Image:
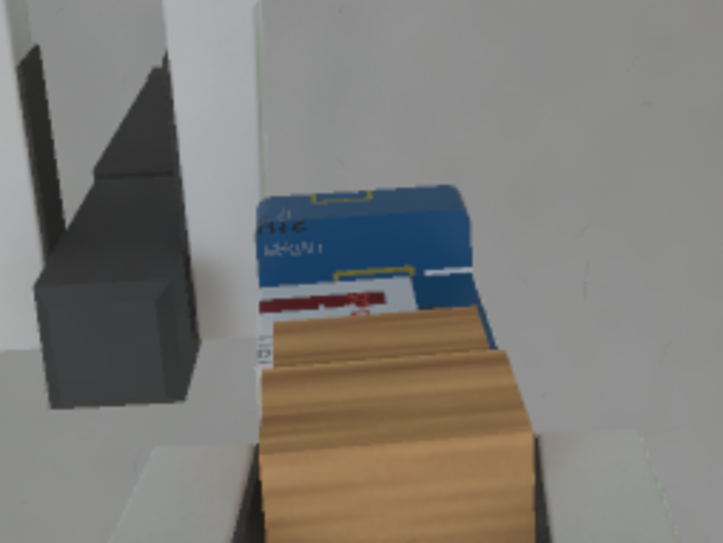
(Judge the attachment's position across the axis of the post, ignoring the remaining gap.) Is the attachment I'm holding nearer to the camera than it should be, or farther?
It's nearer than it should be.
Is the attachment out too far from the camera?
No
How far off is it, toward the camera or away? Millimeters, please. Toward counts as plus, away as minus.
+16.4 mm
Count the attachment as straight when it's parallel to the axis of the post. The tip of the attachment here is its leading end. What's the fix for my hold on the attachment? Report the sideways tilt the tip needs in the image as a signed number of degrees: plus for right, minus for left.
3°
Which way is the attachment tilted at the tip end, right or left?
Left
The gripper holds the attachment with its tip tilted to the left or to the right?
The tip is tilted to the left.
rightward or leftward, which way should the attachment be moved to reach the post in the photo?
leftward
